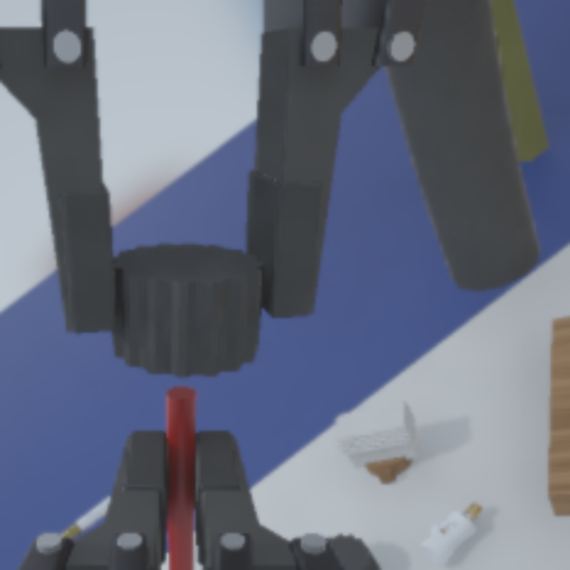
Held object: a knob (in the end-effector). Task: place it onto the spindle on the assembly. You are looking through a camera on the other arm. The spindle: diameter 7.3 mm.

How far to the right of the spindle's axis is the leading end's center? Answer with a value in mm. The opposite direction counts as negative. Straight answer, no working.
0.8
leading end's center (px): x=185, y=347
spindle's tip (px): x=181, y=392
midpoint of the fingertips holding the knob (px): x=185, y=308
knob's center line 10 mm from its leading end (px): x=186, y=305
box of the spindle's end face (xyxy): [166, 386, 196, 399]
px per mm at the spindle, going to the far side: 1.8
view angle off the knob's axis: 68°
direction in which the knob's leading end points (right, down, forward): [-0.03, 0.88, 0.47]
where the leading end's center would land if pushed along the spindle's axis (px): x=184, y=399
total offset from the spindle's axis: 3.6 mm
